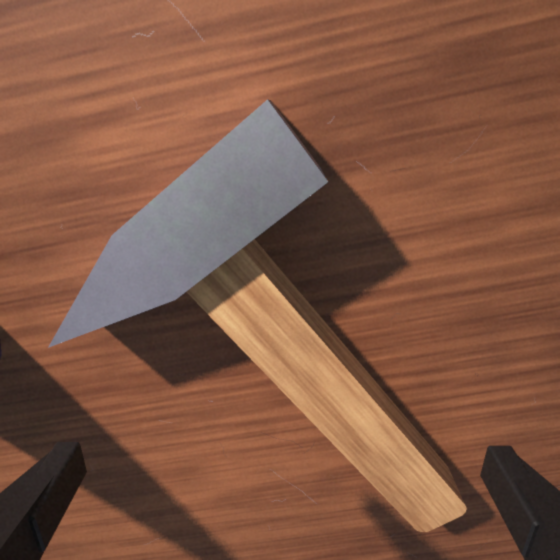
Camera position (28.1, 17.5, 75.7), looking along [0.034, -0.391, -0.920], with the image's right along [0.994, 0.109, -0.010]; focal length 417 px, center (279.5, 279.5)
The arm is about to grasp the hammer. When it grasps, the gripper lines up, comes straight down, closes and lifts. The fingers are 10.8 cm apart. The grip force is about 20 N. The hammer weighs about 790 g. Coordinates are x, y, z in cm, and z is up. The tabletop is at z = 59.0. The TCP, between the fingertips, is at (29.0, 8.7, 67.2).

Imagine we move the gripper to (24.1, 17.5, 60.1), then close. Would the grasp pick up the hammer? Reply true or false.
false
